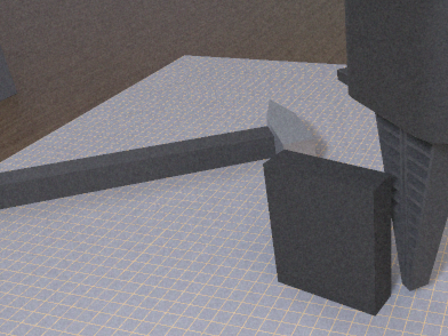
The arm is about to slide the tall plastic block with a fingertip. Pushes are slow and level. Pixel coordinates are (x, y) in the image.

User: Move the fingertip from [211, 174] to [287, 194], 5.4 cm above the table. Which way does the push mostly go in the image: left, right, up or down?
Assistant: right

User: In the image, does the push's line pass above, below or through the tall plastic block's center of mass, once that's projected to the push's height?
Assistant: Through it

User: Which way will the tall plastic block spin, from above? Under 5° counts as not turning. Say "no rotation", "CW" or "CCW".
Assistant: no rotation
